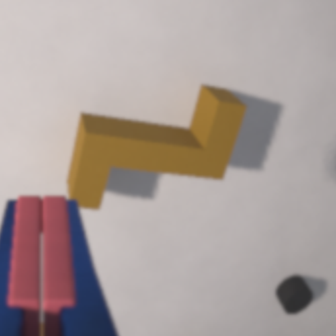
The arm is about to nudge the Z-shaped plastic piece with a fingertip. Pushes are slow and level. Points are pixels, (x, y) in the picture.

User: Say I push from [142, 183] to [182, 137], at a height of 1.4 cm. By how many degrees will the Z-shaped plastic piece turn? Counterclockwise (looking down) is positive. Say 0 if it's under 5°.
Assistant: 10
